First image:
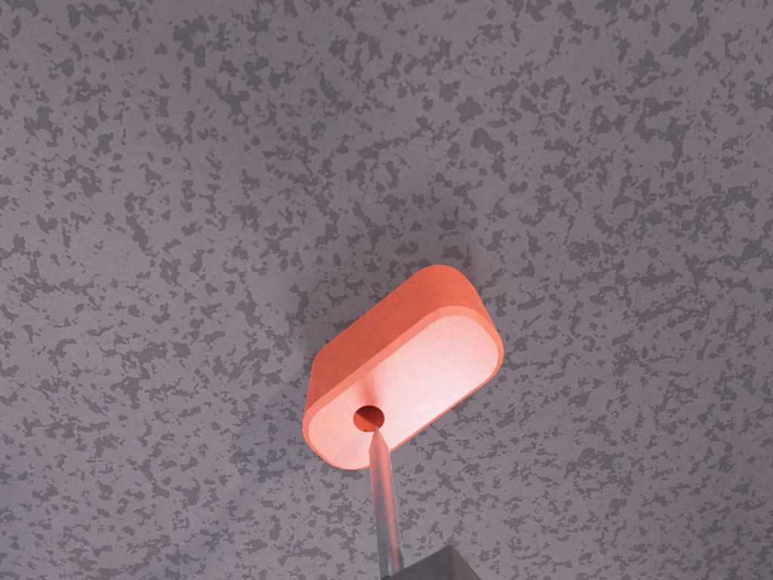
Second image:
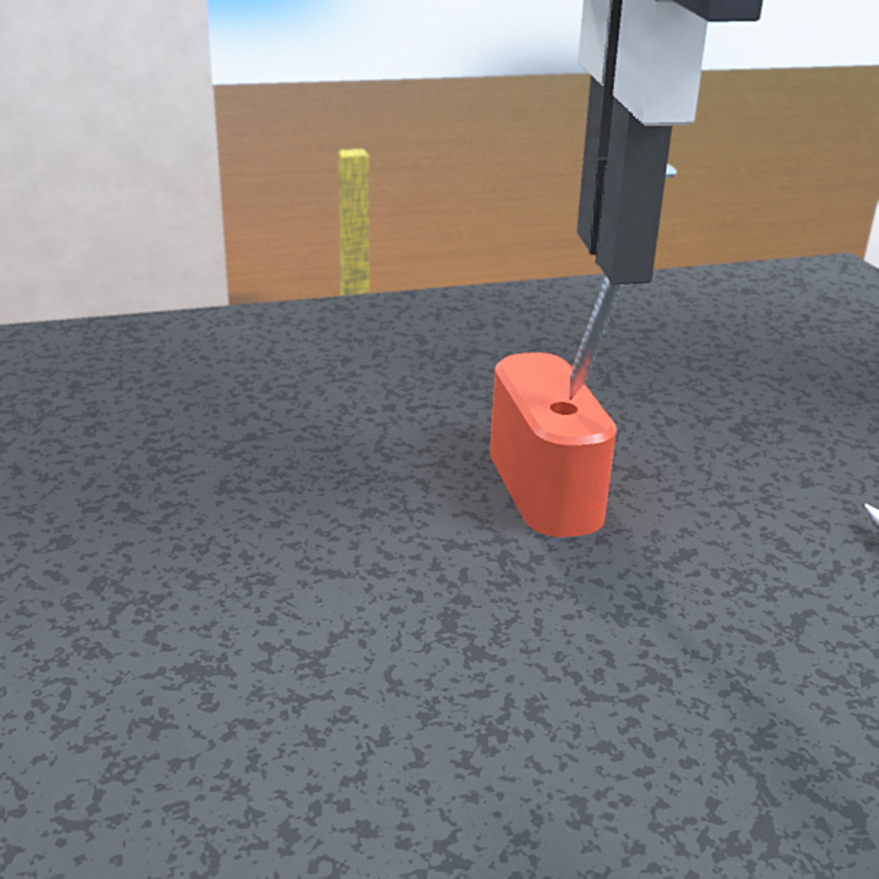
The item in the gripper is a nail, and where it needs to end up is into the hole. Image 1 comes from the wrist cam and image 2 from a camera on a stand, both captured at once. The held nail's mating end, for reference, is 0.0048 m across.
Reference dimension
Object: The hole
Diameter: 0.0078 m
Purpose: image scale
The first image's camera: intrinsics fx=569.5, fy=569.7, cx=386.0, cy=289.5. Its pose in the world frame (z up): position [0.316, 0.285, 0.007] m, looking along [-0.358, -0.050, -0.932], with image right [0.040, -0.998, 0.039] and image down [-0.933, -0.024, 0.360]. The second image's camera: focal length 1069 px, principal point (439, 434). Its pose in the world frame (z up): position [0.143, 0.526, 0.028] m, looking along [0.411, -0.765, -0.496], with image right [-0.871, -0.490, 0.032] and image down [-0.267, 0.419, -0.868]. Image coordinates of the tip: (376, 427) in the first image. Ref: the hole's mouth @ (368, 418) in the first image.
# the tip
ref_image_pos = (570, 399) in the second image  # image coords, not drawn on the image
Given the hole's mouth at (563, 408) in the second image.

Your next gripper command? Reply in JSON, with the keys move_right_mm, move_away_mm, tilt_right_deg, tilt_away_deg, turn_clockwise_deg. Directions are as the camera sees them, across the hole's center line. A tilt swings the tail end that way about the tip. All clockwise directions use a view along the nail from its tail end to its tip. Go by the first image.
{"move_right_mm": -1.7, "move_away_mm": -1.0, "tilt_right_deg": -3, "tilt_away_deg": -12, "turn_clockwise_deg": 0}
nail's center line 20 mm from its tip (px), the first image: (384, 498)
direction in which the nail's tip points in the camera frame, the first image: [-0.10, -0.54, 0.83]
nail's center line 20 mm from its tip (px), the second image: (593, 336)
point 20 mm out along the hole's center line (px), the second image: (570, 342)
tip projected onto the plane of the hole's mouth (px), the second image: (569, 406)
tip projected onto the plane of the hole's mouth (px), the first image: (376, 422)
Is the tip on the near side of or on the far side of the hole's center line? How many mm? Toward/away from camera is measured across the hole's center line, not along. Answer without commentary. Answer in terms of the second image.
far side, 1.3 mm
